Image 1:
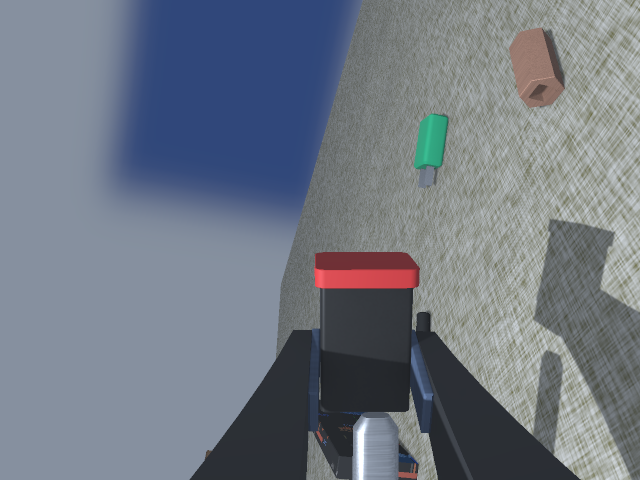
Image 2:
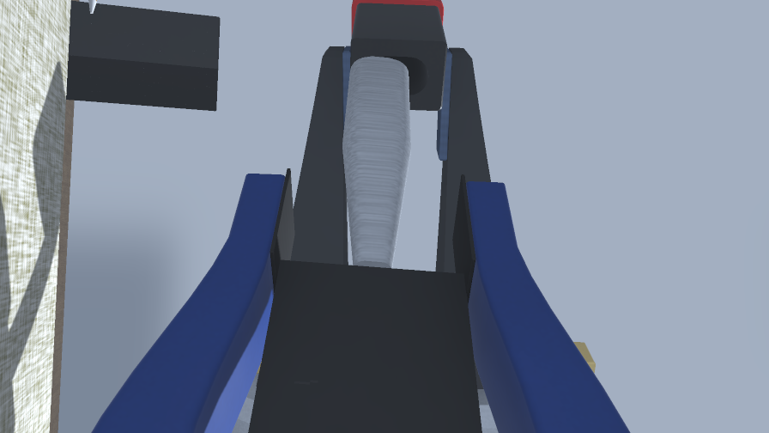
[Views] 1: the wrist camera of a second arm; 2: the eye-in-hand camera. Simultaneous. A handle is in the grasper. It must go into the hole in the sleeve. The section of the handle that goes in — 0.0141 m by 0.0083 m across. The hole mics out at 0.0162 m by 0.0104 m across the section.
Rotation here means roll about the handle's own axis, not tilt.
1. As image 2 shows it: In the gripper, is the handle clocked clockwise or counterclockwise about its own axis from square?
clockwise
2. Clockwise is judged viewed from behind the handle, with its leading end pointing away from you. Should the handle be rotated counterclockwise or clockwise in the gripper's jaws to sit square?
counterclockwise
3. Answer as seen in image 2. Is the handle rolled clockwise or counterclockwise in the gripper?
clockwise
